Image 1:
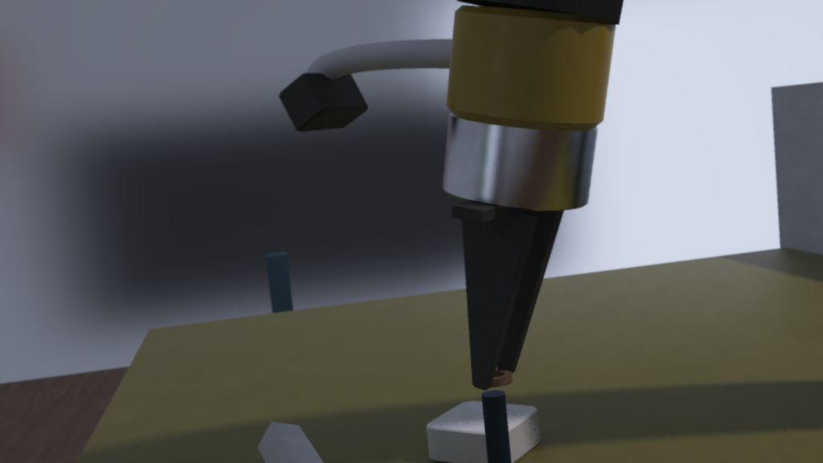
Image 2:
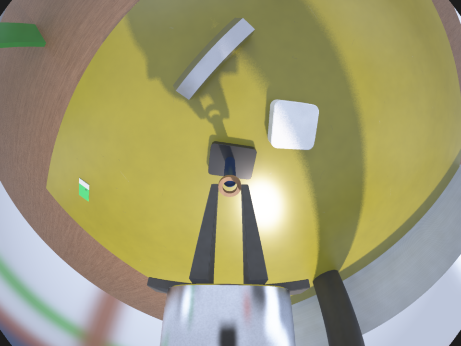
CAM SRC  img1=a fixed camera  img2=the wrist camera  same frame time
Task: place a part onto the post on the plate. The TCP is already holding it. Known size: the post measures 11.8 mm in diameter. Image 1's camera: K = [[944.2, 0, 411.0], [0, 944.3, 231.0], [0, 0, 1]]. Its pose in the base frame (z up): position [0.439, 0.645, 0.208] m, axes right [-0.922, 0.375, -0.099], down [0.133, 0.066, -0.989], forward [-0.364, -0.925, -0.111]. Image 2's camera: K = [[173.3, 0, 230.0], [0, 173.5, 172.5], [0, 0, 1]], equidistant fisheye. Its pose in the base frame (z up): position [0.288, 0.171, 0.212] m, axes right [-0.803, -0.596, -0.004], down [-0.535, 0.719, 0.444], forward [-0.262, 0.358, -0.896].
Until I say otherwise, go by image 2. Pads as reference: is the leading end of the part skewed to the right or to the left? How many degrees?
Can't tell exactly from this view: somewhere between 48° left and 3° right. A closer look or another angle would help.
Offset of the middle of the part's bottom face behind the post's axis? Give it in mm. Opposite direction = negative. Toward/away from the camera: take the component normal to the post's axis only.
0
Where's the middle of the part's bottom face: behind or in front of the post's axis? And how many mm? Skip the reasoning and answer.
0 mm
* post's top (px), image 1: (493, 393)
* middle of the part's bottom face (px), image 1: (492, 382)
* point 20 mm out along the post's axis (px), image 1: (489, 354)
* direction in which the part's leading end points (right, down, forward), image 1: [0.10, 0.99, 0.06]
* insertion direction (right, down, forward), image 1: [0.10, 0.99, 0.11]
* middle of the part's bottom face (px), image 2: (229, 184)
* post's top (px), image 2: (229, 181)
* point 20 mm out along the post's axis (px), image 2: (229, 193)
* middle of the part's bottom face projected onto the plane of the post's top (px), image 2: (229, 181)
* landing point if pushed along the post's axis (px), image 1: (493, 393)
